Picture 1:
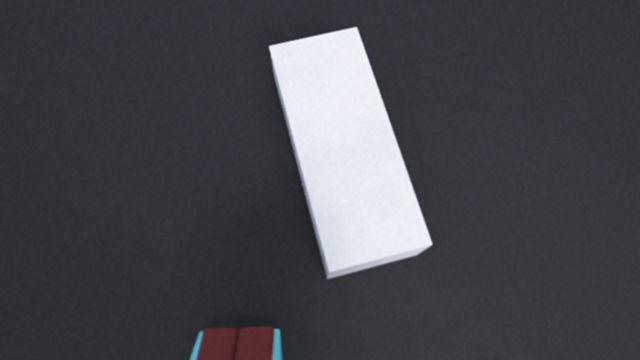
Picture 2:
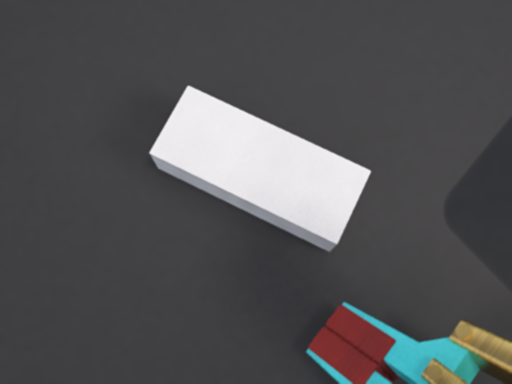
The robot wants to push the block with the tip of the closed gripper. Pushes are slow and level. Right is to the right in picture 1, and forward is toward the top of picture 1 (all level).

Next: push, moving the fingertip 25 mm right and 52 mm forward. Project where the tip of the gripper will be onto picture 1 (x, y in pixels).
(330, 172)

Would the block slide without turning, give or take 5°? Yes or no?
No
